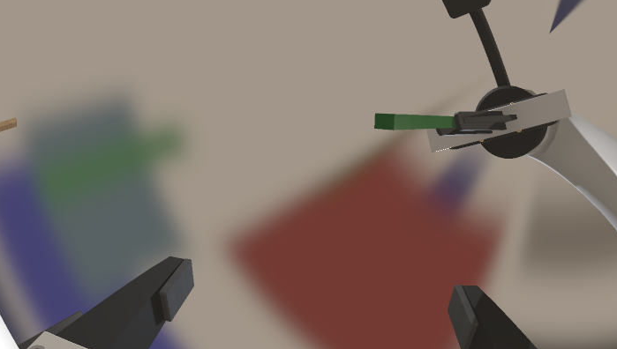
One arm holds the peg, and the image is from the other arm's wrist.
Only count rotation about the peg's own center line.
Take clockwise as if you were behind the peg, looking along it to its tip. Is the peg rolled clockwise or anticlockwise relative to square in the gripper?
anticlockwise
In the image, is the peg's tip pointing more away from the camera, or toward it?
toward
